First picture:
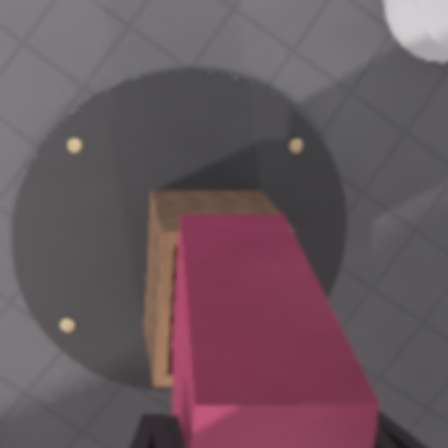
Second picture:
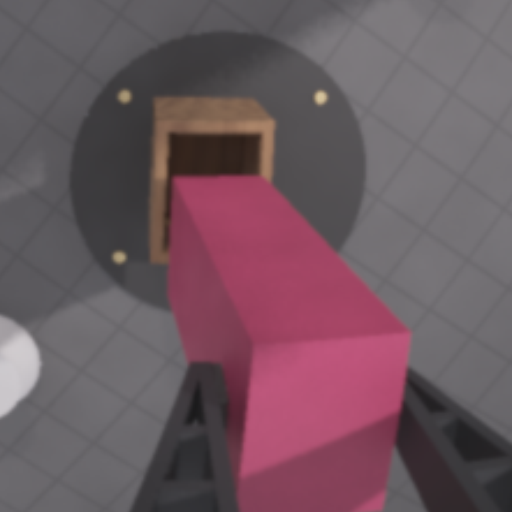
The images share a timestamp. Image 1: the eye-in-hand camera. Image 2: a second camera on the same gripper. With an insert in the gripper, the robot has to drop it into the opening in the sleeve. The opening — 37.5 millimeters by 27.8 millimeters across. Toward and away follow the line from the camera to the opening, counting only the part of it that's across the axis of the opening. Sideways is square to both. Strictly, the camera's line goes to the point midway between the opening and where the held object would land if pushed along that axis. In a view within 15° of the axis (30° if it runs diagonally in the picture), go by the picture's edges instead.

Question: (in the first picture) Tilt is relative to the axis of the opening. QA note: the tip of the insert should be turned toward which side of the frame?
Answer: Left
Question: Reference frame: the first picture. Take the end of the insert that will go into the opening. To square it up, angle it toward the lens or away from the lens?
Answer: Toward the lens
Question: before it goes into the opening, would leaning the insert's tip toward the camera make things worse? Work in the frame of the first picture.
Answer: no
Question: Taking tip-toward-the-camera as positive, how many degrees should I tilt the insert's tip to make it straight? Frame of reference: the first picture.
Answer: 2 degrees
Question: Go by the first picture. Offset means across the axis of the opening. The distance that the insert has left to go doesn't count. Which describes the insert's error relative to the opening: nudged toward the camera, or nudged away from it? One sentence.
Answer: It's nudged toward the camera.
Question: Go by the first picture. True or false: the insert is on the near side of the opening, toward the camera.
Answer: True
